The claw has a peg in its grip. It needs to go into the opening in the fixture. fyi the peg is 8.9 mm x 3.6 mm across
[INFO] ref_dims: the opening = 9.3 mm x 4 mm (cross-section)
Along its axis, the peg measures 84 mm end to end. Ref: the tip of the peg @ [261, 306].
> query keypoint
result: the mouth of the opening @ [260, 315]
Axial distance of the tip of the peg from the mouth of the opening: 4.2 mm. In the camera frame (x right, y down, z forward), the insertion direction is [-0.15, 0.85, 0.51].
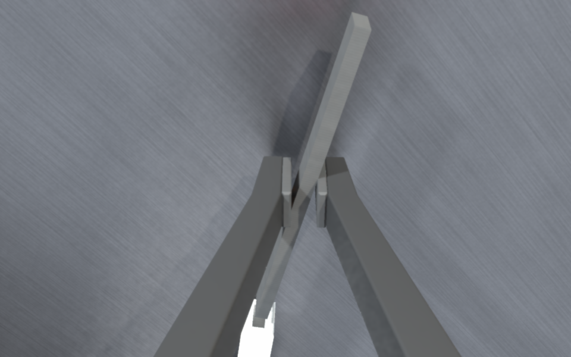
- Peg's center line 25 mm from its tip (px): [286, 236]
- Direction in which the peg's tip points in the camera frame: [-0.27, 0.82, 0.51]
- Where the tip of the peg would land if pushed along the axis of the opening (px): [259, 318]

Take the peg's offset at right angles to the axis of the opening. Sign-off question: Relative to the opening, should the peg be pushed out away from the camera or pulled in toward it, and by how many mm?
Out away from the camera, 0.9 mm

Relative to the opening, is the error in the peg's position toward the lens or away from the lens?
Toward the lens

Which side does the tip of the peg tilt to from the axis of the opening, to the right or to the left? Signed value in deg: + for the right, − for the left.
-7

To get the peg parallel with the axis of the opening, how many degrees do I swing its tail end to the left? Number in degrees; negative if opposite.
7
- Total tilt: 7 degrees
